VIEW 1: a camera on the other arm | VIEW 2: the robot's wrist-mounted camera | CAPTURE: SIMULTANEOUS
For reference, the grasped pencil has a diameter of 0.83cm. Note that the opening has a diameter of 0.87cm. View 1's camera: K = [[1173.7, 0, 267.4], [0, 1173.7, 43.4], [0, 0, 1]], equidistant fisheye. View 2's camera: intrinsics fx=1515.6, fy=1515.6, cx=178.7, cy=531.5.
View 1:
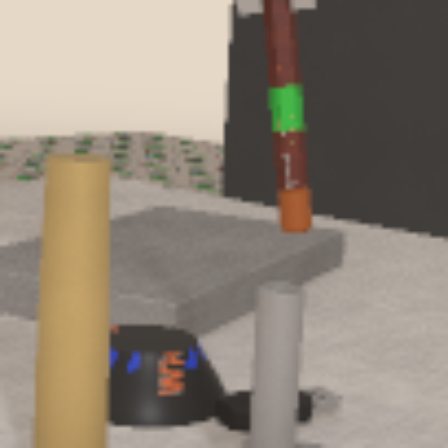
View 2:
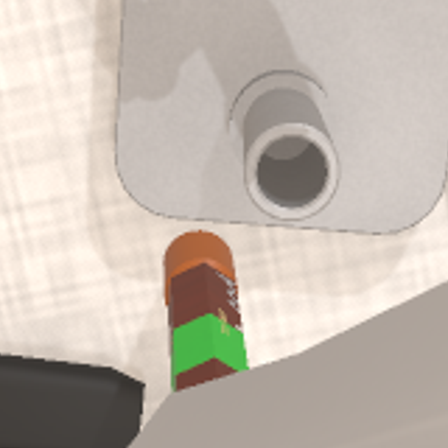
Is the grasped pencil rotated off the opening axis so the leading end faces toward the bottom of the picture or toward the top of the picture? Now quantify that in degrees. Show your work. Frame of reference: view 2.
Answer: Leading end at (197, 261)
30 mm back along its center line: (207, 363)
If it were straight, that would be at (190, 323)
The difference has a component of 40.5 px toward the bottom of the picture
At about 9.7 px/mm, that's 40.5 / 9.7 = 4.2 mm
Its back end leans asin(4.2 / 30) = 8° that way, so its leading end points toward the top of the picture
=> up, 8°
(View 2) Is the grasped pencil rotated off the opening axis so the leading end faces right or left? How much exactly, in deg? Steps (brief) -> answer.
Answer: Leading end at (197, 261)
30 mm back along its center line: (207, 363)
If it were straight, that would be at (190, 323)
The difference has a component of 18.1 px right
At about 9.95 px/mm, that's 18.1 / 9.95 = 1.8 mm
Its back end leans asin(1.8 / 30) = 3° that way, so its leading end points left
=> left, 3°
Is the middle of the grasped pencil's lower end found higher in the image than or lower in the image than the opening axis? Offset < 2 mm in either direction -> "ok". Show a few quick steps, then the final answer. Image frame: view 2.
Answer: Leading end at (197, 261), opening at (291, 173)
Gap along the axis ≈ 12.0 mm
Pushed straight in, it lands at (200, 241)
Its miss has a component of 68.9 px toward the bottom of the picture
Scale that way ≈ 8.1 px/mm
Offset = 68.9 / 8.1 = 8.5 mm
=> lower
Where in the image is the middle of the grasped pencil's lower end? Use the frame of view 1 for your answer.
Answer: (296, 232)
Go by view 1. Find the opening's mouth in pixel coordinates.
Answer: (281, 288)
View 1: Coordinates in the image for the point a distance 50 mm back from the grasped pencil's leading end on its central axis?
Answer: (281, 41)
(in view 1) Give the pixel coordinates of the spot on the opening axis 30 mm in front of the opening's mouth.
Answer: (288, 170)
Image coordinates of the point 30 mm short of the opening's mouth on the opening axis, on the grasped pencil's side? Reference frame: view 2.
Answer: (300, 216)
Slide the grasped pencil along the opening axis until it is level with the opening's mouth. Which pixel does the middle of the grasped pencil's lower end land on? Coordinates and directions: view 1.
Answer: (293, 276)
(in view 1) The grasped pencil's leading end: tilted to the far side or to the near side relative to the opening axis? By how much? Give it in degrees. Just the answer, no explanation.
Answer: near side, 4°
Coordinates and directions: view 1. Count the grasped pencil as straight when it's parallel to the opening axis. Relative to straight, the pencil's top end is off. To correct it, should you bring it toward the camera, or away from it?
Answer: toward
